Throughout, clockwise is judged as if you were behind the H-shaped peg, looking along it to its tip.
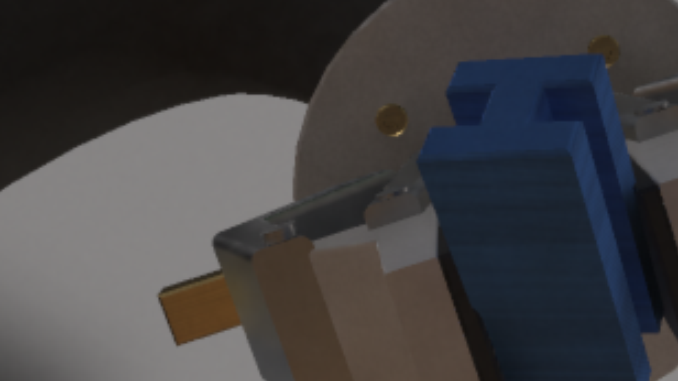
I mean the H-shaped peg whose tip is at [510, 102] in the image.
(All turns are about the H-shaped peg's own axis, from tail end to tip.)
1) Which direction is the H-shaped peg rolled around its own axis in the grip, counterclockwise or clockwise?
Counterclockwise
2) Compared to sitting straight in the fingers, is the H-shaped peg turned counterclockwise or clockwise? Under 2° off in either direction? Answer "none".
Counterclockwise
